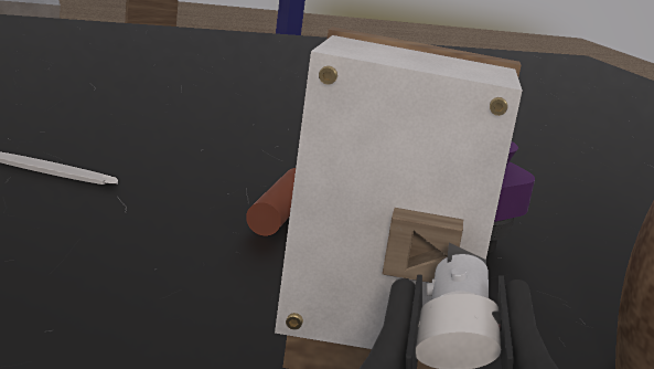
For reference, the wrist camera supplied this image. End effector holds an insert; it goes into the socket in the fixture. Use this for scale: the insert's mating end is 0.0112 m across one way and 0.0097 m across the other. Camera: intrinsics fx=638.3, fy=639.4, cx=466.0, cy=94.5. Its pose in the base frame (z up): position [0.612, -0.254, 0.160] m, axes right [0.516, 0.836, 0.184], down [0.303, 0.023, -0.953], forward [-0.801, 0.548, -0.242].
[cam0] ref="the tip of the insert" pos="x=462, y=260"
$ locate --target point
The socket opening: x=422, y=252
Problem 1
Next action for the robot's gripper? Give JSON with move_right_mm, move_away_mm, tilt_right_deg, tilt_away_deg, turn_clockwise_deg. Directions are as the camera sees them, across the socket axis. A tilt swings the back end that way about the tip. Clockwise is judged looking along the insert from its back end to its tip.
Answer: {"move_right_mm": -11.2, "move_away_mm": 2.7, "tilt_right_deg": 1, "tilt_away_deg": 0, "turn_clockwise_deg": 14}
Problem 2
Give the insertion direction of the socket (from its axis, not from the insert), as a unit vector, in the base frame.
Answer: [-0.85, 0.53, 0.00]
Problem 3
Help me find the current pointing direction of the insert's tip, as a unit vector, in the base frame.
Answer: [-0.84, 0.54, 0.00]
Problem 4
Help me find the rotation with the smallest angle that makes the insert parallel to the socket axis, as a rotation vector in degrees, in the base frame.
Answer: [0, 0, 1]
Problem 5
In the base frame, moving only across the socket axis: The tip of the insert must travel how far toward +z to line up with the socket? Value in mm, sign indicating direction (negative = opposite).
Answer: -4
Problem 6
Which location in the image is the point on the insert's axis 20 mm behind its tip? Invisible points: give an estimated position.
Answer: x=460, y=301
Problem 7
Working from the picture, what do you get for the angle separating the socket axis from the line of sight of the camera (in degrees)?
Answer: 28.3 degrees
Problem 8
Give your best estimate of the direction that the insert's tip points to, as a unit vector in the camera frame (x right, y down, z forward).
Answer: [0.02, -0.24, 0.97]
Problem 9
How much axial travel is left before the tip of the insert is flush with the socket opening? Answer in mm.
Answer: 7 mm
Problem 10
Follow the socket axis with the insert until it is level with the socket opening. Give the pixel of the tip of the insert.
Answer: x=462, y=247
